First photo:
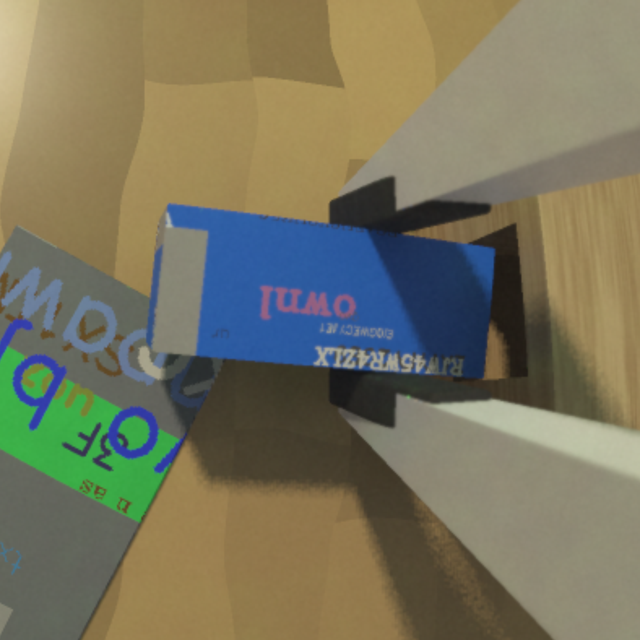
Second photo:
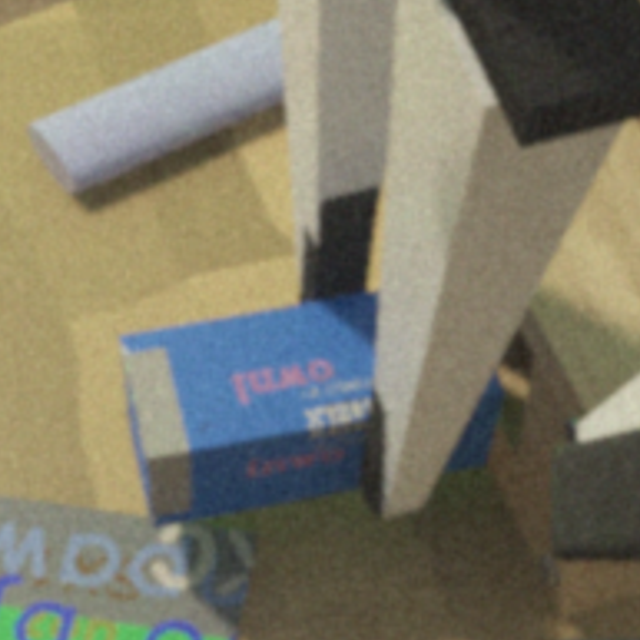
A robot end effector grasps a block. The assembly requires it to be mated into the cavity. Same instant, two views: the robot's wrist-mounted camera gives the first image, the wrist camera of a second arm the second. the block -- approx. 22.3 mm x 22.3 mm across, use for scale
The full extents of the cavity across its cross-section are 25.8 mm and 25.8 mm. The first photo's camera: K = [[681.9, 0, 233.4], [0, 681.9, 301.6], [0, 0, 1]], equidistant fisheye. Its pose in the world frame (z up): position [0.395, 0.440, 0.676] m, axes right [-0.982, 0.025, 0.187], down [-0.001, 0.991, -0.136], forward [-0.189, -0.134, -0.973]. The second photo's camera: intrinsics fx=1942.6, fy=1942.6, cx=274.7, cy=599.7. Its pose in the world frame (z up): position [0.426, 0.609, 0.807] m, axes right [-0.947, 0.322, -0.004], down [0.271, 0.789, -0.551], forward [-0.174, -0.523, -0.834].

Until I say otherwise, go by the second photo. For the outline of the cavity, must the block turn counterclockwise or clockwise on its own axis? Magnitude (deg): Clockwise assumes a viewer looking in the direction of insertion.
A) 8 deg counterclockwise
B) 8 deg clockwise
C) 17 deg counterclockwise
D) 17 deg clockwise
A

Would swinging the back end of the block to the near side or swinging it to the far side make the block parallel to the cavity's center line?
Near side

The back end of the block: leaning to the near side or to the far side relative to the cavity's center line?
Far side

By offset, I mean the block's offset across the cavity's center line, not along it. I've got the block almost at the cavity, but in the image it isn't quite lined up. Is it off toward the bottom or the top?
bottom

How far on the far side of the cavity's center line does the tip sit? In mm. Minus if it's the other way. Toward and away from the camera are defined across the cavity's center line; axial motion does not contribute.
3.4

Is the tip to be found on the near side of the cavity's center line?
No
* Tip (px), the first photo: (459, 312)
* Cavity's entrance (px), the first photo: (483, 308)
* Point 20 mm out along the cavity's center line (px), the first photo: (383, 308)
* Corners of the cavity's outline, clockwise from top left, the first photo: (445, 252), (516, 222), (527, 376), (453, 381)
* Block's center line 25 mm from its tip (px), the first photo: (334, 298)
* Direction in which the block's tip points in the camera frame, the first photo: [0.98, 0.10, 0.17]
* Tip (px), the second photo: (477, 371)
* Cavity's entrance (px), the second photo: (493, 348)
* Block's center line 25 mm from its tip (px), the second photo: (326, 398)
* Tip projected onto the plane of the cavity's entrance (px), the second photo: (491, 367)
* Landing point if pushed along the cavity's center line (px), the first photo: (471, 312)

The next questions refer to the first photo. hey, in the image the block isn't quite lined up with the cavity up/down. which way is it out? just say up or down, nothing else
down
